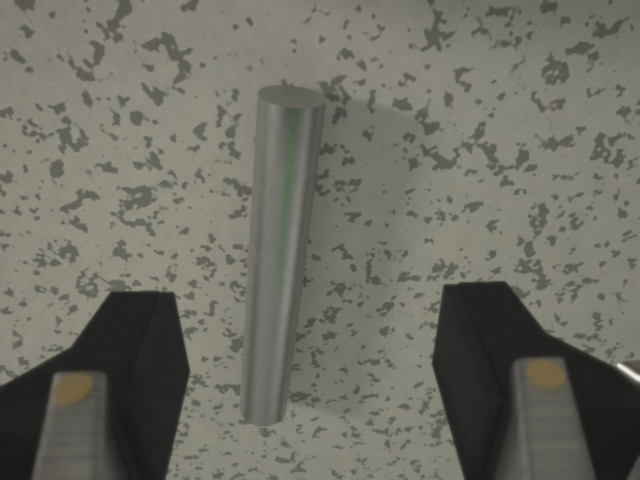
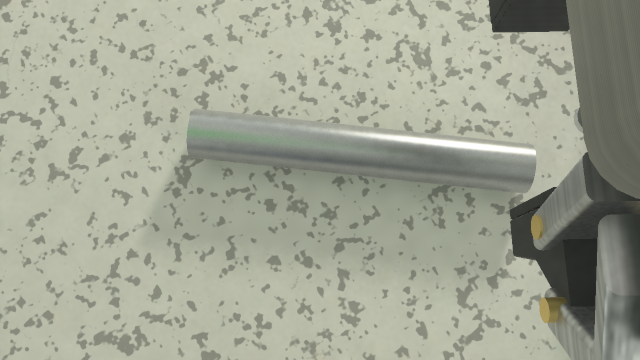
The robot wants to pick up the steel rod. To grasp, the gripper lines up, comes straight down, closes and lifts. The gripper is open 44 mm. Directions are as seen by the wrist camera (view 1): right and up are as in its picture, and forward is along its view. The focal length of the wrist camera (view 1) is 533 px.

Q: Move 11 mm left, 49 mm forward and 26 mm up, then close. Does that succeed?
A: No.

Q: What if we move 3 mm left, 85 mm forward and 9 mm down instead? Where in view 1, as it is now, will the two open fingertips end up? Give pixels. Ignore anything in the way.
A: [238, 316] and [370, 312]
